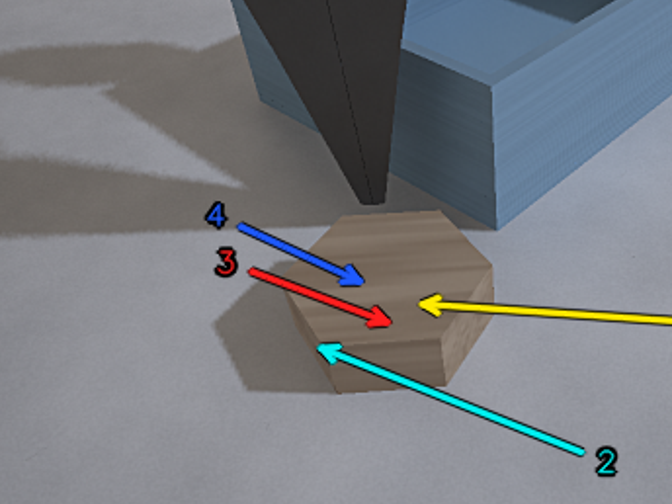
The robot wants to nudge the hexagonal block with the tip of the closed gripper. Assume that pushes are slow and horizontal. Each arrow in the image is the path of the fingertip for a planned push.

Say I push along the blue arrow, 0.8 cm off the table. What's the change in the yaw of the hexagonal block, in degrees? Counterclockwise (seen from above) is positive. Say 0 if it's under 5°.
0
